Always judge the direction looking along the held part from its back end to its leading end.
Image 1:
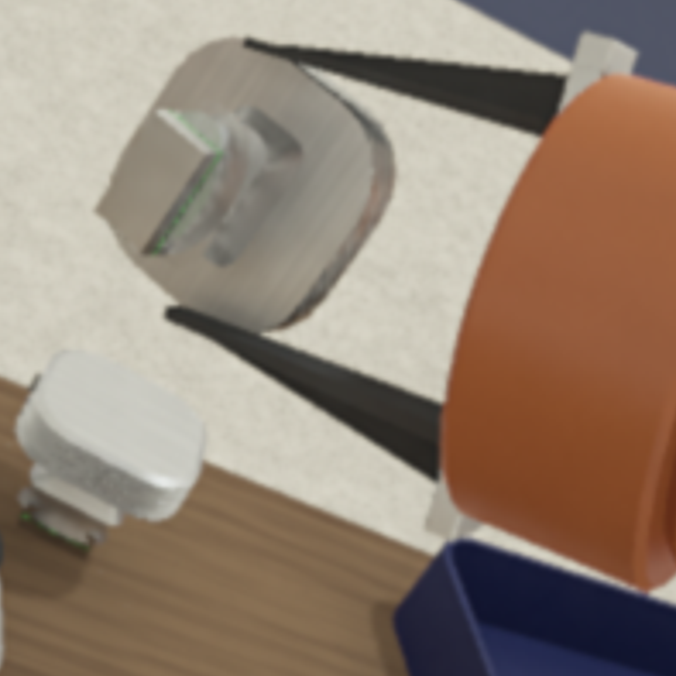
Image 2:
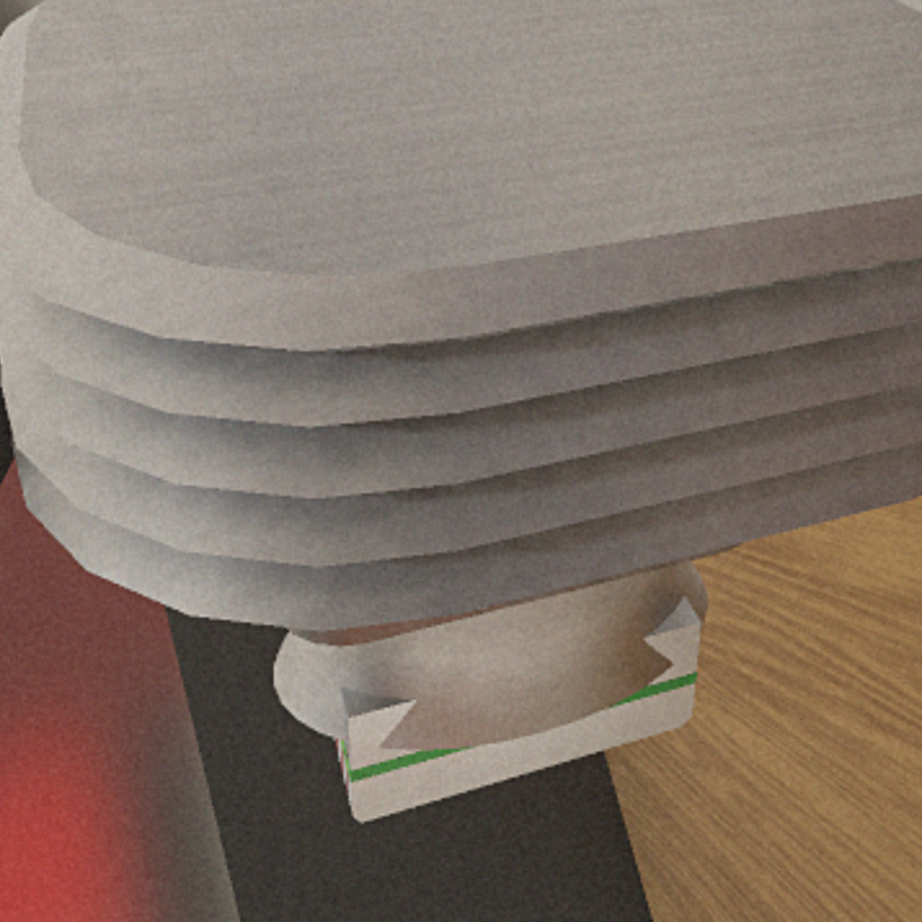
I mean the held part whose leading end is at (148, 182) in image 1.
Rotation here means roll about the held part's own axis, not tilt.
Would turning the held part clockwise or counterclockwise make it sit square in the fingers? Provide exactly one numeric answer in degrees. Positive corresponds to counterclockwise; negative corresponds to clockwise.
-20
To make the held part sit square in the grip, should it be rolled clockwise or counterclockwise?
clockwise
